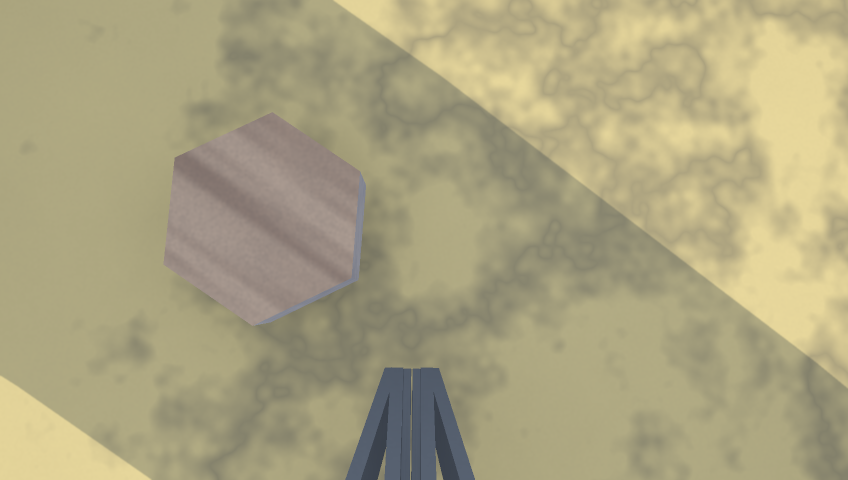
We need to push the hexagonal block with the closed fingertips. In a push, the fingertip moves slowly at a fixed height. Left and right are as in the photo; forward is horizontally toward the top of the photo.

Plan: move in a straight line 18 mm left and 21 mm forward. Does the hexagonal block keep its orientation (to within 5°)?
Yes

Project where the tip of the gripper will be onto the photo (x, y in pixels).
(306, 263)

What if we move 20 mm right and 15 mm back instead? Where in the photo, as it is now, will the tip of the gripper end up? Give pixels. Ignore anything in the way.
(528, 475)

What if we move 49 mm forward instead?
(412, 105)

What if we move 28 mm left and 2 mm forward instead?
(246, 375)
